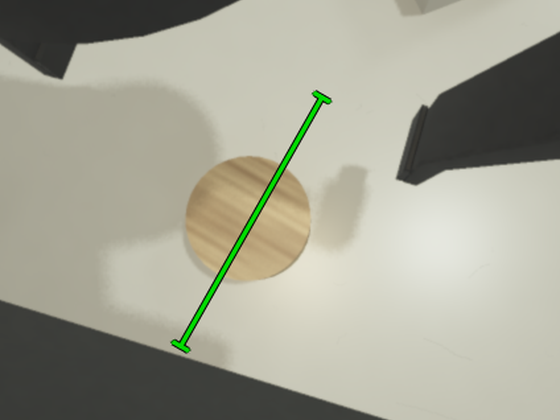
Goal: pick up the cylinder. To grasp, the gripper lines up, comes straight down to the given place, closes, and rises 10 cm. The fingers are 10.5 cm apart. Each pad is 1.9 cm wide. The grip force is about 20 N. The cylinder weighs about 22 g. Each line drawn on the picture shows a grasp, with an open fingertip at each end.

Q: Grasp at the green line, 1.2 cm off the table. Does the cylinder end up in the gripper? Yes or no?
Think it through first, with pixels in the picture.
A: Open fingertips: (180, 346) and (321, 97)
Way in: clear.
The fingers overlap it by 1.3 cm from their tips.
Width at the pads: 4.2 cm
Once gripped, the pads press on it head-on.
Weight: about 22 g
Center of mass: (252, 220), 0.0 cm horizontally from the middle of where it's gripped
The pads can hold that.
Answer: Yes
